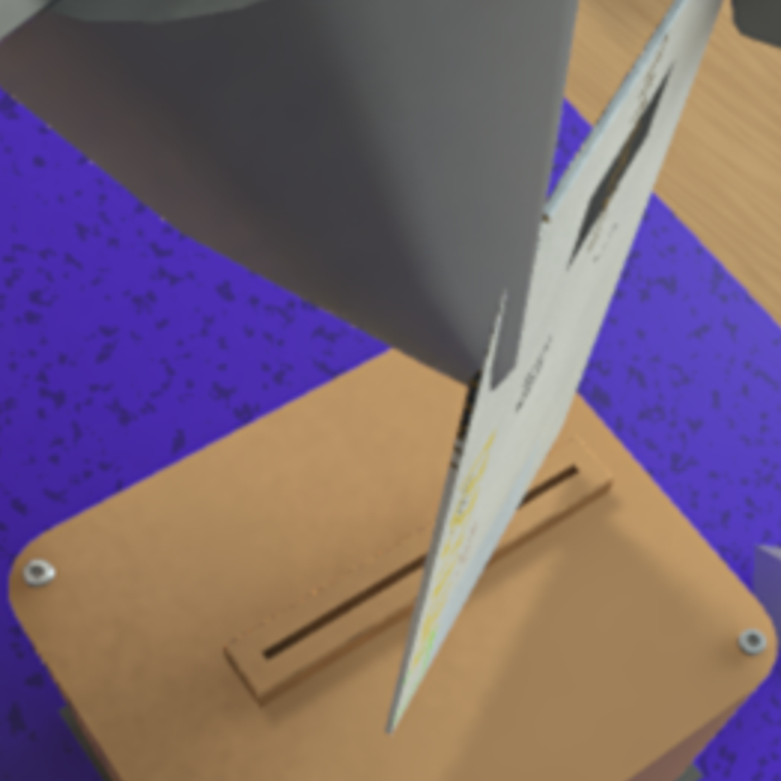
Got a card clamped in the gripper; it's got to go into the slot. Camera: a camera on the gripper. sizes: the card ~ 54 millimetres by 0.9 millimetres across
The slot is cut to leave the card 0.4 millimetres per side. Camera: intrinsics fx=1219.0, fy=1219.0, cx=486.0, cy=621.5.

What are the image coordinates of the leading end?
x=479, y=569

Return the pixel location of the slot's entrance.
x=428, y=557

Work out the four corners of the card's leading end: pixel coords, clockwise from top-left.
x=552, y=432, x=557, y=434, x=395, y=726, x=389, y=722

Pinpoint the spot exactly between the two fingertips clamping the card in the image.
x=633, y=182

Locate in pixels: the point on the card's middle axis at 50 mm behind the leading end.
x=554, y=343

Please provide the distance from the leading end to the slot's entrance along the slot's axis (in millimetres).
6 mm

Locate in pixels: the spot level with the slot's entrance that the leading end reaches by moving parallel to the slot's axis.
x=474, y=589

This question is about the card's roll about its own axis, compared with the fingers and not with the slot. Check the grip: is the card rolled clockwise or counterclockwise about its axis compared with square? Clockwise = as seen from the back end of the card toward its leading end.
Counterclockwise

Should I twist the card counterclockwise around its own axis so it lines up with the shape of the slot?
No

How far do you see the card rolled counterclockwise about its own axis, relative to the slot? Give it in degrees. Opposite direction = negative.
28

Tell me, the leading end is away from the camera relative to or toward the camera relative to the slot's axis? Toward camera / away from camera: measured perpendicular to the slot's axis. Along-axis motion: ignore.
Toward

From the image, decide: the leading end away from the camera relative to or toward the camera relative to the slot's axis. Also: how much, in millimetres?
Toward, 4 mm
